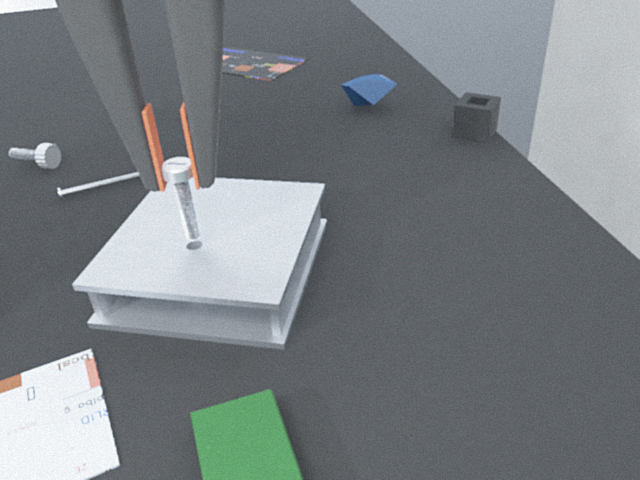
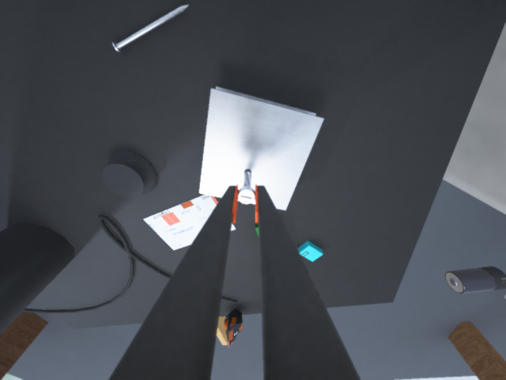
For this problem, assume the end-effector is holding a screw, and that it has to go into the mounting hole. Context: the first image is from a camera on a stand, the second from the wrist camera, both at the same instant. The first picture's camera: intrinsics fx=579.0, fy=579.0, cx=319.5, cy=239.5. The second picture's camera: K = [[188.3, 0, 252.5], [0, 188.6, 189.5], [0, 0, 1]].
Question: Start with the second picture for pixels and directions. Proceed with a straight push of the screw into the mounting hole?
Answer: Yes. It's lined up and straight, so slide it straight in.
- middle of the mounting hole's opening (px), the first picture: (194, 245)
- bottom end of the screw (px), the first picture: (192, 237)
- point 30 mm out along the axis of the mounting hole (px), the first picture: (179, 178)
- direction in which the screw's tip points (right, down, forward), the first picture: [0.05, 0.82, 0.57]
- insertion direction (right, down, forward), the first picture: [0.05, 0.81, 0.58]
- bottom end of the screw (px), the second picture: (247, 175)
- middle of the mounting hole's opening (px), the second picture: (247, 172)
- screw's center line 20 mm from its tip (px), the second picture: (246, 187)
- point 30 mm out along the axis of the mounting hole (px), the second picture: (246, 192)
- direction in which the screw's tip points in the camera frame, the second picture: [0.00, -0.51, 0.86]
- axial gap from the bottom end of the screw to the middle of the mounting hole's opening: 4 mm
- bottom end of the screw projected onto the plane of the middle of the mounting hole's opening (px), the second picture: (247, 172)
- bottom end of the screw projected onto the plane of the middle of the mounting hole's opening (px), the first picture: (194, 245)
